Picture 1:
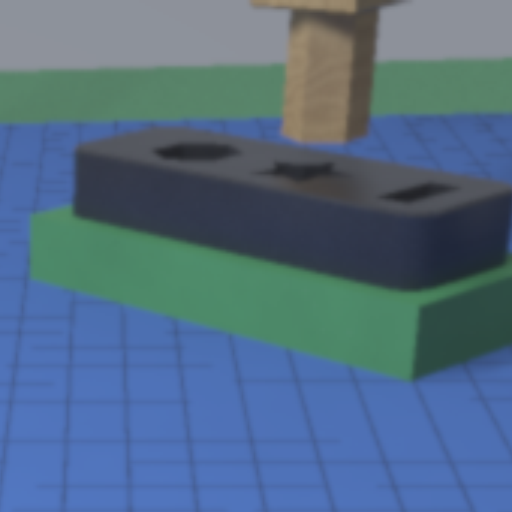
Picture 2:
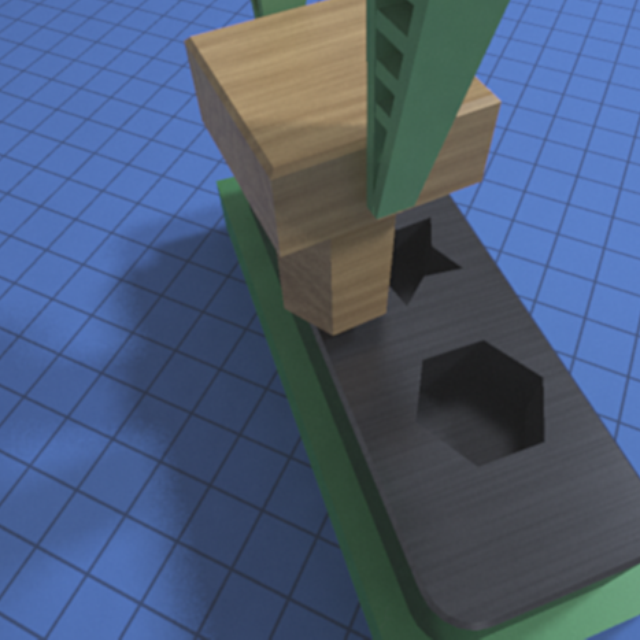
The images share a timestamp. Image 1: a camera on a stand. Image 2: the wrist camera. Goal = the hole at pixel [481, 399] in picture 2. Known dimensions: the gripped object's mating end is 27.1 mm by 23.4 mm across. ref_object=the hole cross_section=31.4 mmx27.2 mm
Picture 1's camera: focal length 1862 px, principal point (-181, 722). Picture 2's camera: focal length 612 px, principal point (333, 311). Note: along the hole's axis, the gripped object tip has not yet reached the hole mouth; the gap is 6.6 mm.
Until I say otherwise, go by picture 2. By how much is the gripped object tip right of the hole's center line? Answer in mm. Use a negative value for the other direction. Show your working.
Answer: Tip at (336, 287), hole at (481, 399)
Gap along the axis ≈ 6.6 mm
Pushed straight in, it lands at (337, 303)
Its miss has a component of 156.7 px left
Scale that way ≈ 4.33 px/mm
Offset = 156.7 / 4.33 = 36.2 mm
Final answer: -36.2
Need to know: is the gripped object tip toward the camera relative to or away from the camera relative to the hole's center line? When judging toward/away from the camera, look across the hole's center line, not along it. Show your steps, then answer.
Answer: Picture 2: tip at (336, 287), hole at (481, 399)
Picture 1: tip at (324, 135), hole at (197, 151)
Let g be the gap along the axis, d the offset away from picture 2's camera, and s the offset to the right in picture 2
s ≈ -36.2 mm
In picture 2 it looks 11.3 mm out along the axis: 0.49 g + 0.84 d + 0.23 s = 11.3
In picture 1 it looks 4.8 mm out along the axis: 0.98 g - 0.2 d - 0.06 s = 4.8
Solving: g = 6.7 mm, d = 19.5 mm
Final answer: away
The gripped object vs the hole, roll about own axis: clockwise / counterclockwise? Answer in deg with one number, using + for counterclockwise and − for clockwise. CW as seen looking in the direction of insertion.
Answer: 6
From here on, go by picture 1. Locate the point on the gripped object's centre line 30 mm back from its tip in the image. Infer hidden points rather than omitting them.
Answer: (332, 37)
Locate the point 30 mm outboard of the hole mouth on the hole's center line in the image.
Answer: (201, 57)
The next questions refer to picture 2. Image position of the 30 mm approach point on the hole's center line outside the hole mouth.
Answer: (511, 323)
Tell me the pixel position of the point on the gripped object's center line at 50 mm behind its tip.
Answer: (334, 108)
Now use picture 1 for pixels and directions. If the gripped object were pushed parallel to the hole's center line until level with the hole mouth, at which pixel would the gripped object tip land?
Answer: (323, 156)
